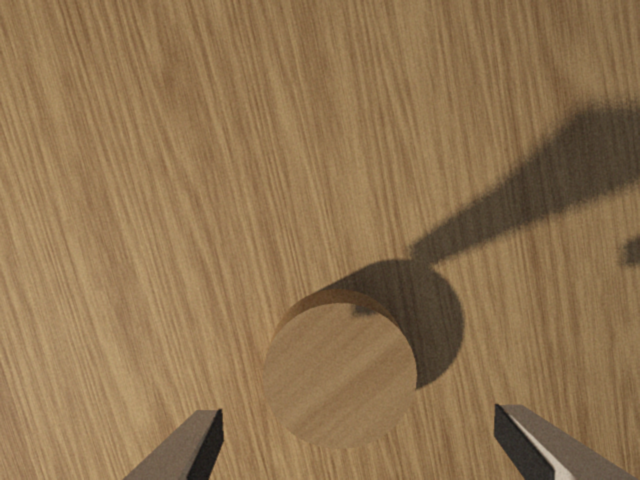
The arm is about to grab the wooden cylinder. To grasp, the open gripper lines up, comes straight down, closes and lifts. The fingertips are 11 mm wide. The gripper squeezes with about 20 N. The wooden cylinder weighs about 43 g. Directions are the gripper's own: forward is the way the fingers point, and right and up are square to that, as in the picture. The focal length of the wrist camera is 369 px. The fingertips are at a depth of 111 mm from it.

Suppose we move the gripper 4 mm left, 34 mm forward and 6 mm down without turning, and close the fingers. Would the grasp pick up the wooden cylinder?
No.
